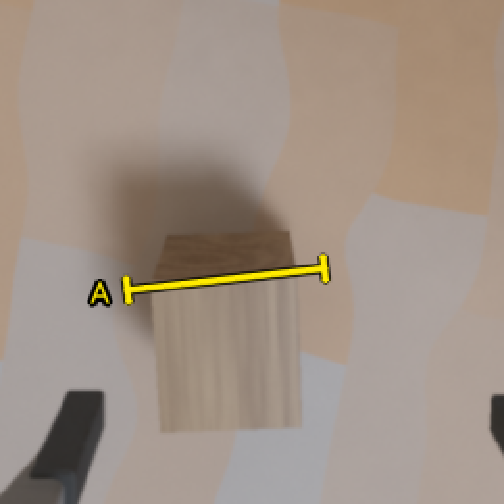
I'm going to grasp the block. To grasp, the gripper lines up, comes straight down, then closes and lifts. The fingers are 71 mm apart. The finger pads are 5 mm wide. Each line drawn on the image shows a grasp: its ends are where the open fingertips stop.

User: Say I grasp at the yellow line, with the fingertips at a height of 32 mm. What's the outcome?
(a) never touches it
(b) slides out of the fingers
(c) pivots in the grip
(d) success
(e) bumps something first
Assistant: d
